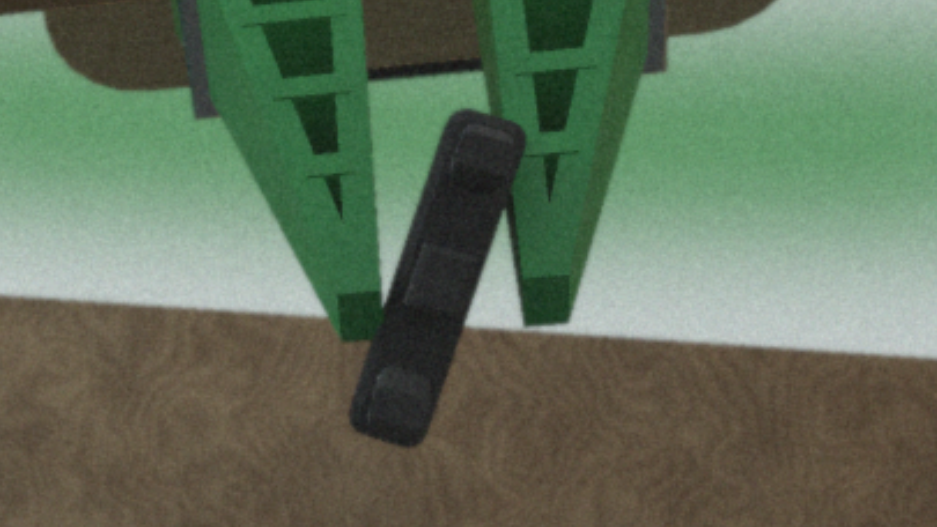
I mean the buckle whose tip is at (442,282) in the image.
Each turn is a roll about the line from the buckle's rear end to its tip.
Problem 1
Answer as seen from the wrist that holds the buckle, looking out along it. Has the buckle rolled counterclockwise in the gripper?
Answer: Yes

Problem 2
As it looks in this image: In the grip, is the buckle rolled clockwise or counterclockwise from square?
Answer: Clockwise

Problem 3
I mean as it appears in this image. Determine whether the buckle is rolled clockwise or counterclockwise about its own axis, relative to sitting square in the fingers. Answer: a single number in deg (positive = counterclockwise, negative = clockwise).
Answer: -23

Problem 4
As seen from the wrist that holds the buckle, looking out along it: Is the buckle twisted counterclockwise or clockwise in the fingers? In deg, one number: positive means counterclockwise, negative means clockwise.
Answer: 23
